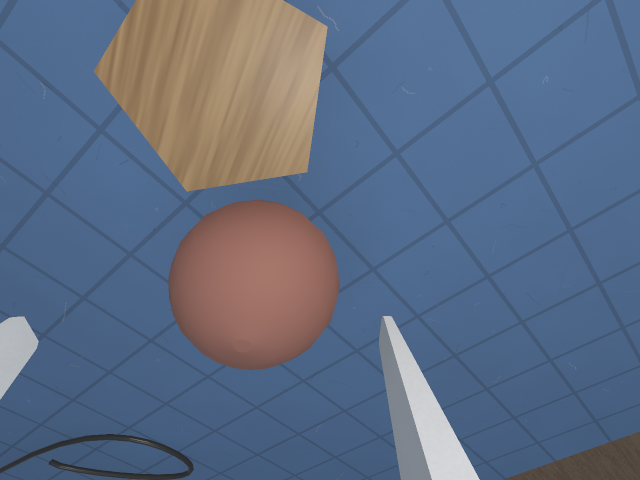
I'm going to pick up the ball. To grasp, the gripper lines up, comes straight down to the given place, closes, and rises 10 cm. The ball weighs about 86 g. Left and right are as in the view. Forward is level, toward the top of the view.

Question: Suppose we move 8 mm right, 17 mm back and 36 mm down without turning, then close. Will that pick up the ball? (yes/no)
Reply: yes
